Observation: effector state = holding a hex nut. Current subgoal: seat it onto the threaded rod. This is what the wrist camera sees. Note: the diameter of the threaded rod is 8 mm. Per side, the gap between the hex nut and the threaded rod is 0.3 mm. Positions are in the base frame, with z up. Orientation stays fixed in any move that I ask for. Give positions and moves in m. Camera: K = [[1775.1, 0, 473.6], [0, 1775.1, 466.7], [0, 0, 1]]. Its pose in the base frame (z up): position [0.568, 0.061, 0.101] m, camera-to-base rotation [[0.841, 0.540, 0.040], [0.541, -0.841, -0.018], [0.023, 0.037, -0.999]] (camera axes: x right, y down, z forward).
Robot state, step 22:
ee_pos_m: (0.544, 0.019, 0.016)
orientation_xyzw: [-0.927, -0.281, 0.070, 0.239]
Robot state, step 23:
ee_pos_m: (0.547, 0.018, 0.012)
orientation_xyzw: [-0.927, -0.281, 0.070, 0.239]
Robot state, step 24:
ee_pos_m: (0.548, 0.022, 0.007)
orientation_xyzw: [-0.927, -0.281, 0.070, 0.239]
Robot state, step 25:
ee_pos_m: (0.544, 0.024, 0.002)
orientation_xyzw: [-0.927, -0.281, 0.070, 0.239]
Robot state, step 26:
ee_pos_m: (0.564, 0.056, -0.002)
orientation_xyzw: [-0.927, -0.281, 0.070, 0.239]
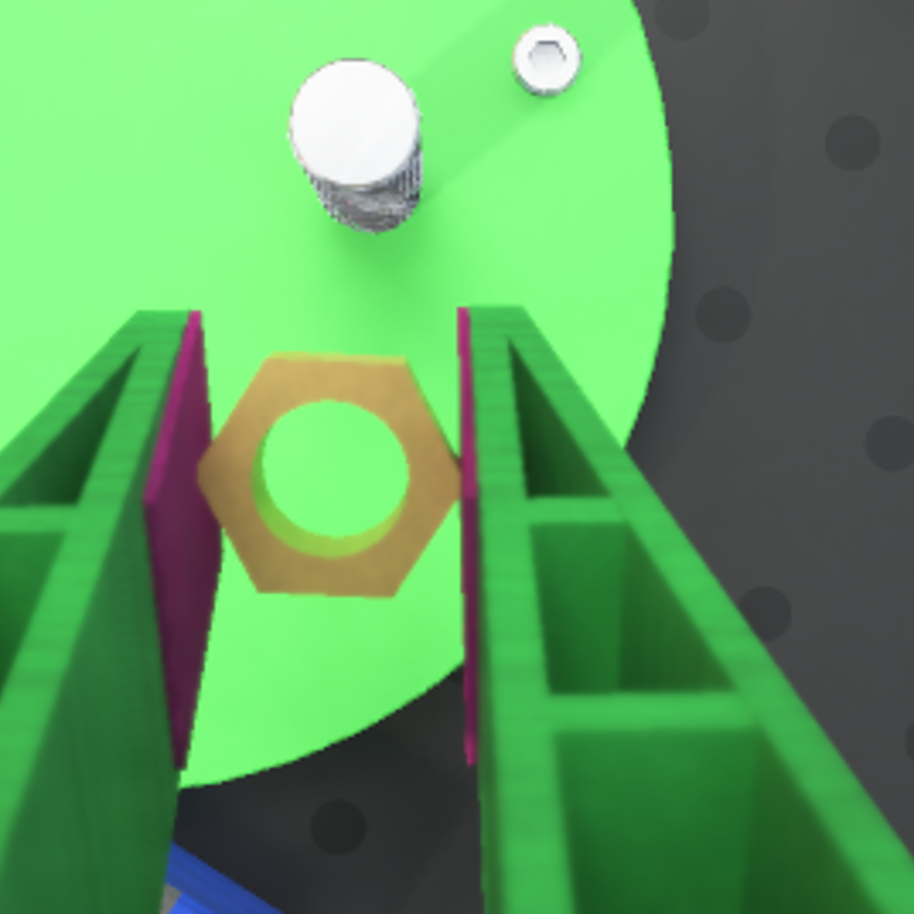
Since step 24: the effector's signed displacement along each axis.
(0.016, 0.034, -0.009)
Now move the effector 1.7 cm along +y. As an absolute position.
(0.564, 0.073, -0.002)
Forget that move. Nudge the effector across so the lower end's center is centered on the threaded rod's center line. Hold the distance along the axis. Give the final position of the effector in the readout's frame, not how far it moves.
(0.554, 0.073, -0.002)
